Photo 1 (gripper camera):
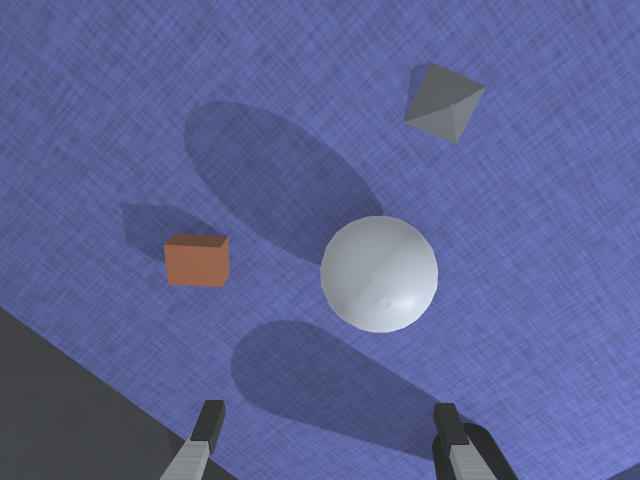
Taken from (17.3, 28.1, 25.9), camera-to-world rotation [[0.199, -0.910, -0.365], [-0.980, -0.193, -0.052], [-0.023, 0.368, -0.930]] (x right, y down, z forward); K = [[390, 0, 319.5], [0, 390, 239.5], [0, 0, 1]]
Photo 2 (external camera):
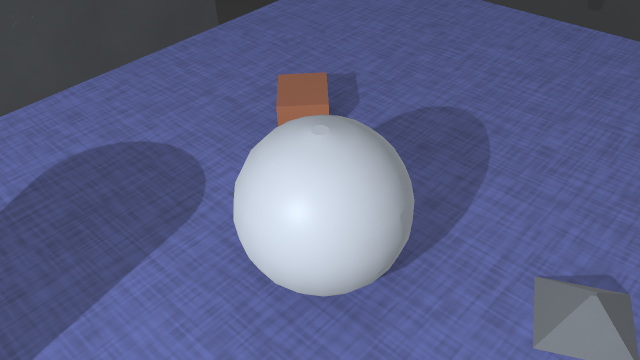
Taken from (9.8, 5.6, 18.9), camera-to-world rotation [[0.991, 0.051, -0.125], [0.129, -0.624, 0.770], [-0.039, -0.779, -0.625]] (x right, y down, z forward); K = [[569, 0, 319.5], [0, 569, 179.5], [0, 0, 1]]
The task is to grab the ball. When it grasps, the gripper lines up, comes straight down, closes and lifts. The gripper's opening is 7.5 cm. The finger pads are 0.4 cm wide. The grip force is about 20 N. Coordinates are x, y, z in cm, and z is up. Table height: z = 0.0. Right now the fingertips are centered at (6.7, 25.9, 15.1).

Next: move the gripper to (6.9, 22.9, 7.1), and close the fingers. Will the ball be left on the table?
Yes.
